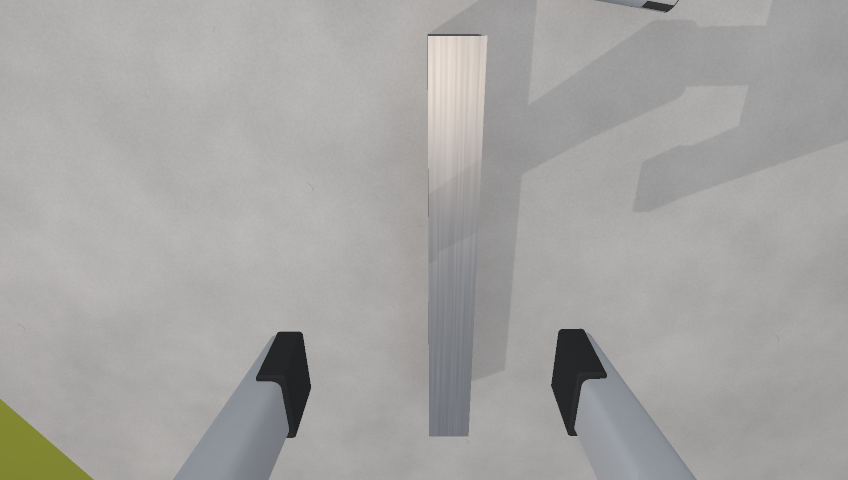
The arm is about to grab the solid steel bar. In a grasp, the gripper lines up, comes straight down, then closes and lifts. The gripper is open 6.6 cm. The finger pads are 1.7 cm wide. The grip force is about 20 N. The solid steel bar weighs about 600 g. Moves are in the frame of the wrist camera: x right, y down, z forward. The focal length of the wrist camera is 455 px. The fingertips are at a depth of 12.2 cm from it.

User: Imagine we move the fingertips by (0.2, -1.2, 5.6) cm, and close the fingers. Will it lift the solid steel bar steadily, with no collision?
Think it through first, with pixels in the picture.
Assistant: Open fingertips: (350, 291) and (519, 289)
Their height above the table: 1.5 cm
Way in: clear.
The fingers overlap it by 1.6 cm from their tips.
Width at the pads: 1.6 cm
Once gripped, the pads press on it head-on.
Weight: about 600 g
Center of mass: (450, 257), 1.5 cm horizontally from the middle of where it's gripped
The pads can hold that.
Answer: Yes.

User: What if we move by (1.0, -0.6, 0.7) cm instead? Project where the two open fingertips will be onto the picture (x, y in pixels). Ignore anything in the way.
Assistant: (348, 333) and (582, 331)

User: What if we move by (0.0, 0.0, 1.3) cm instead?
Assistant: (318, 349) and (541, 347)

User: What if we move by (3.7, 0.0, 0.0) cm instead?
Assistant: (445, 360) and (692, 358)

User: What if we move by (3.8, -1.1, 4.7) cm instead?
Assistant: (442, 298) and (621, 296)
